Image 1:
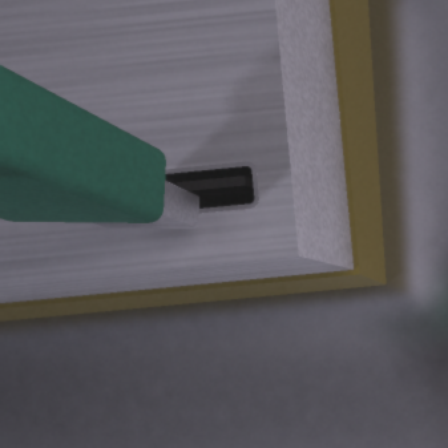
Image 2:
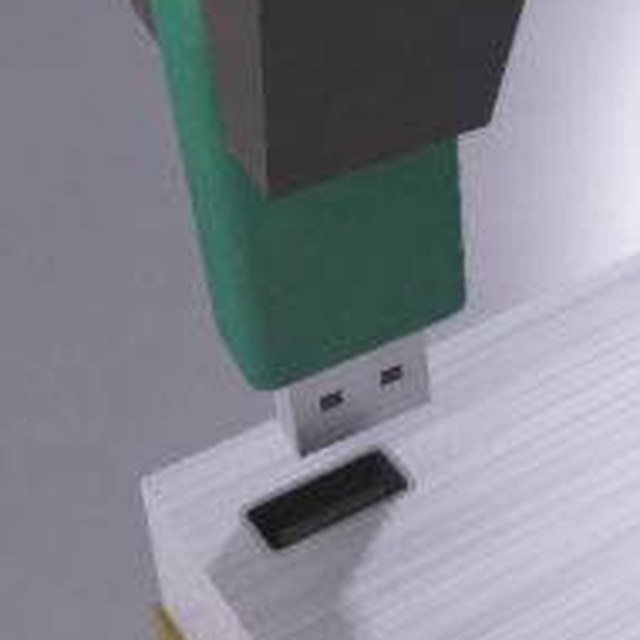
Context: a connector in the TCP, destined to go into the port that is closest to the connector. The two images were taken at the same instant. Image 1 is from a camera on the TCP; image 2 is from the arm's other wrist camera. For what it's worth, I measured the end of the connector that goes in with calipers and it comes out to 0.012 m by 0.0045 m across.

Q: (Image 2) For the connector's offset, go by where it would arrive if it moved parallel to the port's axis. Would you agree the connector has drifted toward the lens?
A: No

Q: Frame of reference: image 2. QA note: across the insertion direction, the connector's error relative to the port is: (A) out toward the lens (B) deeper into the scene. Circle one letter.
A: B

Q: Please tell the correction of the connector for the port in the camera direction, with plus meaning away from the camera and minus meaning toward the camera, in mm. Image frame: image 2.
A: -5 mm

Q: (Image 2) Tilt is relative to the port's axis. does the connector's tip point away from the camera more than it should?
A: yes

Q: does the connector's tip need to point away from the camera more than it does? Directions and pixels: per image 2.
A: no

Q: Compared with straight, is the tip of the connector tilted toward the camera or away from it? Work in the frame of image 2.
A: The tip is tilted 5° away from the camera.

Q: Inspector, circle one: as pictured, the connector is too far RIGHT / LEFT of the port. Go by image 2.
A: Right

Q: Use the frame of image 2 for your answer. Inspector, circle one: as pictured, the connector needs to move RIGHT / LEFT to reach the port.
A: Left

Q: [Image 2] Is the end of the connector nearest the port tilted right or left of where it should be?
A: right

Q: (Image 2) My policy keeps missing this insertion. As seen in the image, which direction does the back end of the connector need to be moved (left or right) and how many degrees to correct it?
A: Right, 2 degrees

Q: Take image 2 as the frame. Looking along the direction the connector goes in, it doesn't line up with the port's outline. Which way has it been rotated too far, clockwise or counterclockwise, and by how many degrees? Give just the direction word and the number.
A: clockwise 5

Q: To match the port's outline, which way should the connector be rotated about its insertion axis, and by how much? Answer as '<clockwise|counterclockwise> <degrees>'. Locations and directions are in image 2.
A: counterclockwise 5
